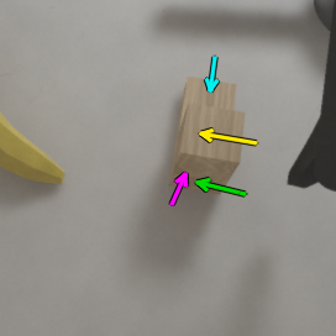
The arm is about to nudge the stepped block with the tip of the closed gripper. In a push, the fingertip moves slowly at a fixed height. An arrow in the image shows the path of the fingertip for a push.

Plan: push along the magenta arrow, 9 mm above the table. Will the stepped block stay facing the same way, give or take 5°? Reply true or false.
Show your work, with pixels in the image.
The push goes from (172, 203) to (185, 174).
In the image, it goes mostly up.
The center of mass is at (205, 139). Projected to the push's height, it's at (201, 148).
The push's line passes through the center of mass.
Pushing up, through the center of mass, slides it with almost no turn.
Answer: true
